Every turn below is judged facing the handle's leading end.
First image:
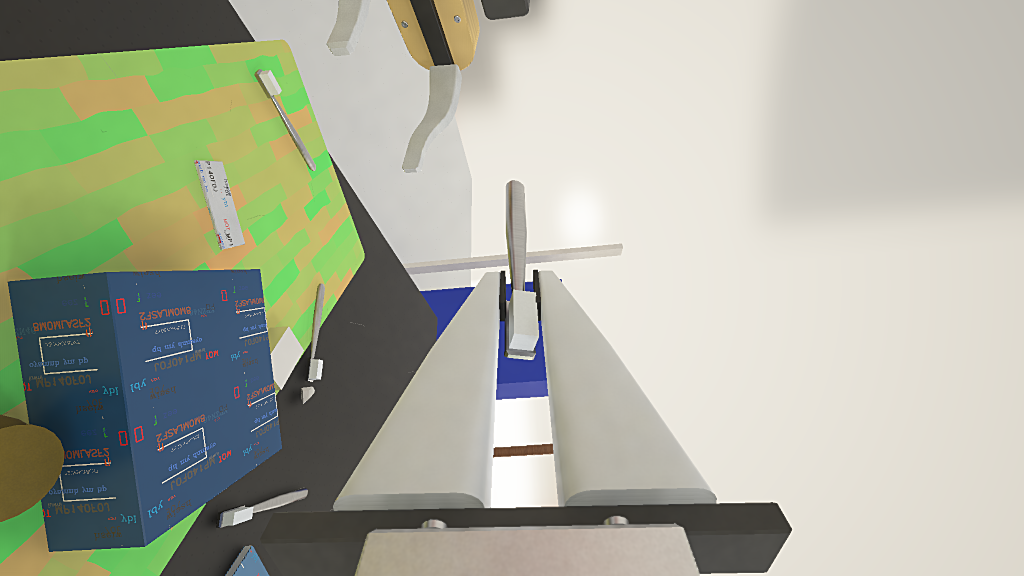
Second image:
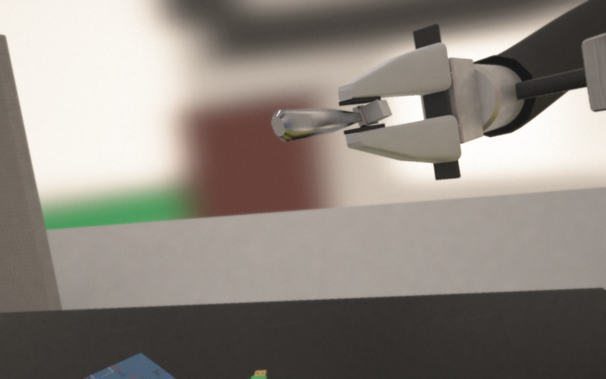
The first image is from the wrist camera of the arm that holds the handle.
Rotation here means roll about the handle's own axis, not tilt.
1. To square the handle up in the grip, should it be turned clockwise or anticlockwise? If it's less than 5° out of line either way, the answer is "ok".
clockwise
